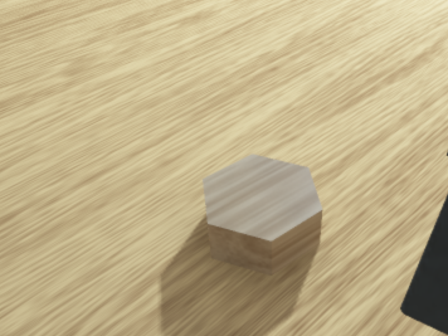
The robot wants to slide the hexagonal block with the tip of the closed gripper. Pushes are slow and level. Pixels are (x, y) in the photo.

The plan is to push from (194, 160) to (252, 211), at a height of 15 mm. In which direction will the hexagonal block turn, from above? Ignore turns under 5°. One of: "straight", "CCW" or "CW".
CCW
